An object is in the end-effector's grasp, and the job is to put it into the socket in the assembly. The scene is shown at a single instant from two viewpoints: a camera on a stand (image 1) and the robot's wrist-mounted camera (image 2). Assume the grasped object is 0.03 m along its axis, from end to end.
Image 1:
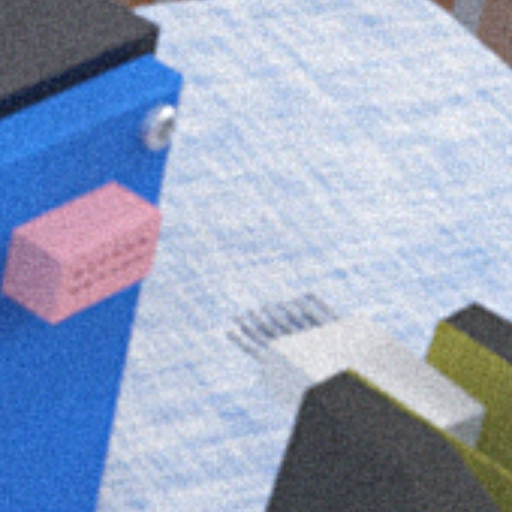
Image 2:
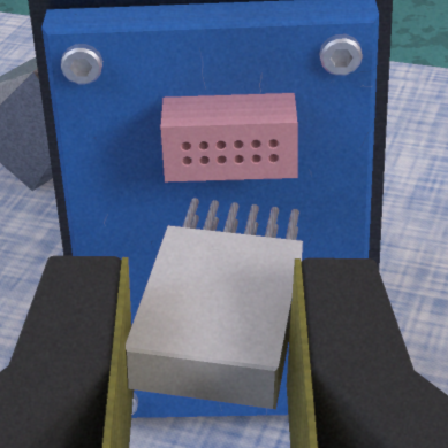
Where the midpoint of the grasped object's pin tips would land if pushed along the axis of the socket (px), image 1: (125, 227)
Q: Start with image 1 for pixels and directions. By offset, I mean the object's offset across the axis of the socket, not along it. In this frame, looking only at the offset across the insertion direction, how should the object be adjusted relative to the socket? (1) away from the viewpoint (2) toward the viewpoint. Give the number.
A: 1
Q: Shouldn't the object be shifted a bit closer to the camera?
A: No
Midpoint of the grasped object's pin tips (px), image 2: (244, 214)
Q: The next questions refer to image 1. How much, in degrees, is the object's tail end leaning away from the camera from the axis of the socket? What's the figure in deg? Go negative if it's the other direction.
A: -8
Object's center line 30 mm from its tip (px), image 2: (200, 379)
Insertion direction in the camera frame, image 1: [-0.71, -0.46, 0.53]
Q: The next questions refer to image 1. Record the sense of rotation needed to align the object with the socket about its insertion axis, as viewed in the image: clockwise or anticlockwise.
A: anticlockwise
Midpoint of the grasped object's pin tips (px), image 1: (268, 313)
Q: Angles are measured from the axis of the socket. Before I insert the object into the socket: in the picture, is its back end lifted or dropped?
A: Dropped
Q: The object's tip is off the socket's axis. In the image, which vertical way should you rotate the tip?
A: Down
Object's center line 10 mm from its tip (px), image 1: (321, 356)
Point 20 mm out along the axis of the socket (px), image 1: (227, 341)
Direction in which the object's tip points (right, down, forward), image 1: [-0.58, -0.51, 0.64]
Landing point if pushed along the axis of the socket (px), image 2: (241, 119)
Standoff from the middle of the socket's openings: 23.8 mm
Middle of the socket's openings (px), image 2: (229, 152)
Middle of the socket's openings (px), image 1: (108, 267)
